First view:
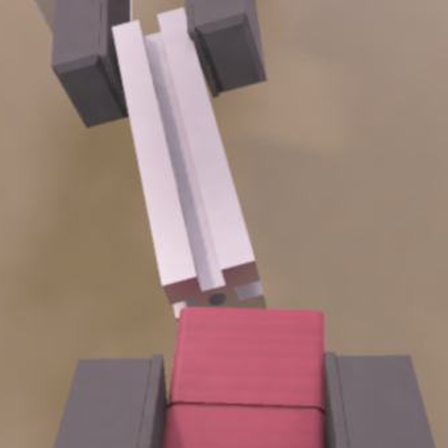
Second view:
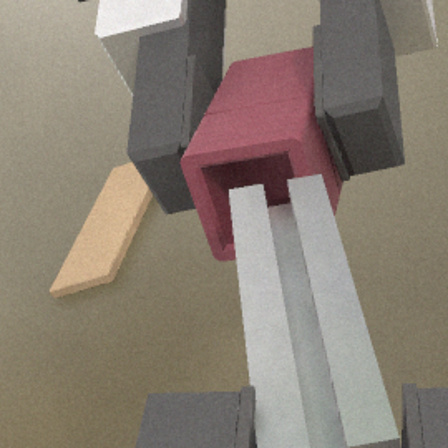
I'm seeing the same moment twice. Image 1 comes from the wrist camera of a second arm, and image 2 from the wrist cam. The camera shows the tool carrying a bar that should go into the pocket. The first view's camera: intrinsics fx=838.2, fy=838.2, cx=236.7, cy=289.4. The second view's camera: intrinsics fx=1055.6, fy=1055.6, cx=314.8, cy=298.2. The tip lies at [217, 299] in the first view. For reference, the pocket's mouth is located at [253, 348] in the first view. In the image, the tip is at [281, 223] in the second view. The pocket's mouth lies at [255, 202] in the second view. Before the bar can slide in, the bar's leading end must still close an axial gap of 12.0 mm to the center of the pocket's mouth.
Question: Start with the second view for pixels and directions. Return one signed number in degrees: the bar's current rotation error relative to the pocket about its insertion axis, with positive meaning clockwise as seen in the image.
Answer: 7
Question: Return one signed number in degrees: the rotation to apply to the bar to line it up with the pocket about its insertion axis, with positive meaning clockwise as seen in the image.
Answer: -7
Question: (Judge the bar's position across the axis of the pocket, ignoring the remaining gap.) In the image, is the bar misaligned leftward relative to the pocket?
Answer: No
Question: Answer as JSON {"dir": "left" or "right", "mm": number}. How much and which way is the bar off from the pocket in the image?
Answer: {"dir": "right", "mm": 7.0}
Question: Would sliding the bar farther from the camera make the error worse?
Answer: No
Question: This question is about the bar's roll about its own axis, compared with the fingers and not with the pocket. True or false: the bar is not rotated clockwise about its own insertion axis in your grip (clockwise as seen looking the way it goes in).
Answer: True
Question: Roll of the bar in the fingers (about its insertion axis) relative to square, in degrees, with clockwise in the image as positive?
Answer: -6°
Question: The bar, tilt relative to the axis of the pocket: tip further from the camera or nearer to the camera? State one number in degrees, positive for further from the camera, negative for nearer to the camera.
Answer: +9
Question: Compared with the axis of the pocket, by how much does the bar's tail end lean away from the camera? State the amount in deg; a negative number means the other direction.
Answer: -9
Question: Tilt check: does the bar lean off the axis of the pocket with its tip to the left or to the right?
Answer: left
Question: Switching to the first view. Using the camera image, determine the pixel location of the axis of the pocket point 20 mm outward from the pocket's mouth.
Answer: [258, 272]
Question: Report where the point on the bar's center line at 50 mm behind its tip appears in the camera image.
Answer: [179, 142]
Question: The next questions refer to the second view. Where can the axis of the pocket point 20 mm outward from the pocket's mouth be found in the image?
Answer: [237, 249]
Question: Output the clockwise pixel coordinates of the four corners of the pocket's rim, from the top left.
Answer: [199, 169], [287, 155], [310, 234], [226, 246]
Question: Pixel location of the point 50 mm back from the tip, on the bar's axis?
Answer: [307, 351]
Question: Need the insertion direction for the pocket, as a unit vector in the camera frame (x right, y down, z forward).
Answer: [0.14, -0.58, 0.81]
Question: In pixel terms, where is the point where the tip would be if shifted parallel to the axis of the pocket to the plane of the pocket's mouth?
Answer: [290, 195]
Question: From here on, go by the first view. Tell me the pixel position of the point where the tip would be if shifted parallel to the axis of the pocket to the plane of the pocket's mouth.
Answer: [212, 346]
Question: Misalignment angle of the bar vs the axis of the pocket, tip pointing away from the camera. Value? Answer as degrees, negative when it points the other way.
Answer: -1
